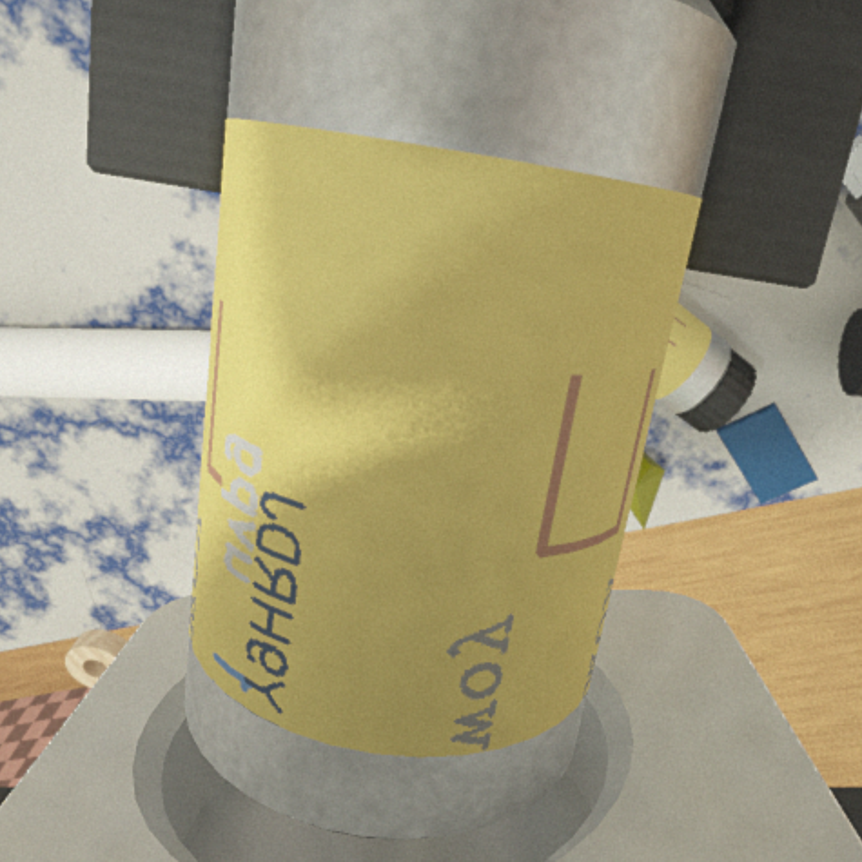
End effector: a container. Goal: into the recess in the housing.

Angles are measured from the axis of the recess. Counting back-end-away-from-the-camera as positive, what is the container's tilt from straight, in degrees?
-1.9 degrees
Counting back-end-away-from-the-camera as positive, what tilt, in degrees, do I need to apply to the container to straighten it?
1.9 degrees
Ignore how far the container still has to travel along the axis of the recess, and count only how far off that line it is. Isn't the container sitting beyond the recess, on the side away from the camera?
No
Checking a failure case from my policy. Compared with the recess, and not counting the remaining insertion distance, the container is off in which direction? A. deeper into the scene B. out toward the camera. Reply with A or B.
B
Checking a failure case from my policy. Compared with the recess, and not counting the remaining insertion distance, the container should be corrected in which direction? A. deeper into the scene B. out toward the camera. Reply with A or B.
A
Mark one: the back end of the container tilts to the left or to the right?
right
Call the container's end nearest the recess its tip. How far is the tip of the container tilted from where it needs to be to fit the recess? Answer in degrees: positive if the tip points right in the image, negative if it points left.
-8.9°
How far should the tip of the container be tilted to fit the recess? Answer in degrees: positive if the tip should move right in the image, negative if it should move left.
+8.9°
